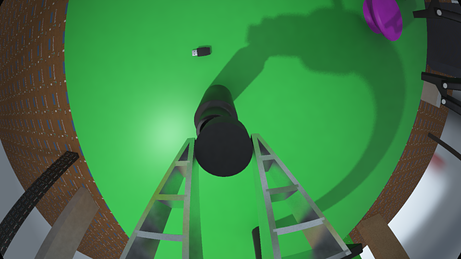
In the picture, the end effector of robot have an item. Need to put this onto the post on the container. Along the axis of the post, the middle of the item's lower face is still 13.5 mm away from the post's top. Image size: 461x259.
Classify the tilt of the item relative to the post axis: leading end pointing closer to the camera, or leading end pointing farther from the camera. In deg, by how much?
farther, 10°

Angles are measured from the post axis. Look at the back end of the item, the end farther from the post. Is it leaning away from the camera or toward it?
Toward it

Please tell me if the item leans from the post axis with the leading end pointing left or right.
right

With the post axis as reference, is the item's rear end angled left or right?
left
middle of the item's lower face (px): [224, 139]
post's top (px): [215, 132]
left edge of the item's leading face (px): [200, 139]
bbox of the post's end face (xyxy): [196, 114, 233, 148]
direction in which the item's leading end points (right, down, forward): [-0.01, -0.24, 0.97]
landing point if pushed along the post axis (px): [224, 131]
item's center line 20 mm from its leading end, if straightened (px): [225, 155]
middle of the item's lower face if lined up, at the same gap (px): [214, 140]
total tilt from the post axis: 11°
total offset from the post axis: 6.8 mm
